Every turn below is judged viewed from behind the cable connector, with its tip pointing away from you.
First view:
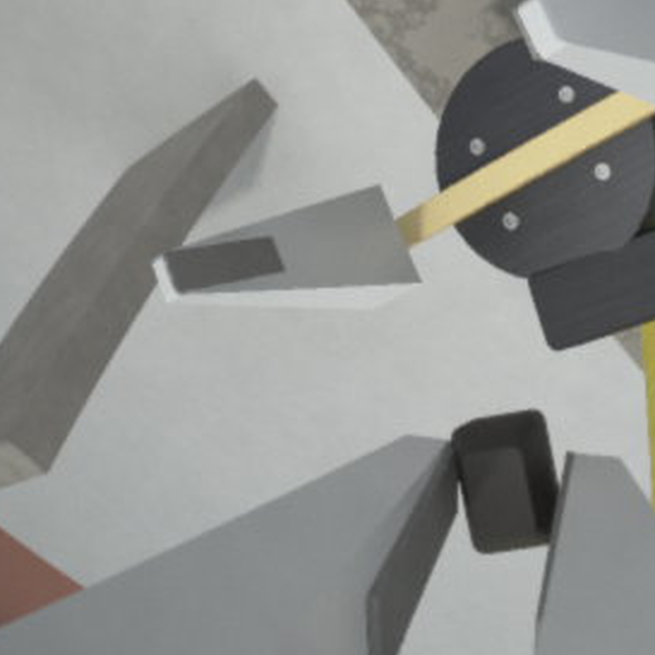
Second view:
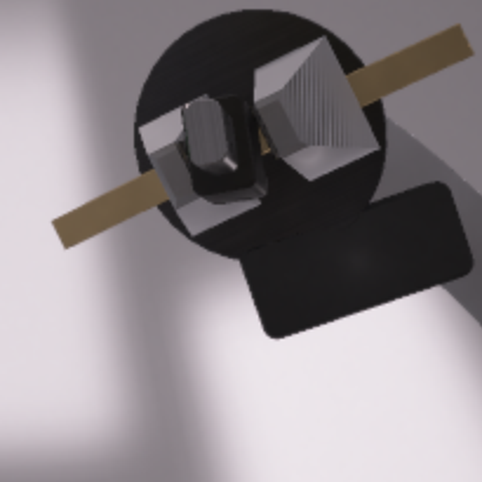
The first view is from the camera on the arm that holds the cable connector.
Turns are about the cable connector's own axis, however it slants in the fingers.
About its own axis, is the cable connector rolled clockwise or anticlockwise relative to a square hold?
Anticlockwise
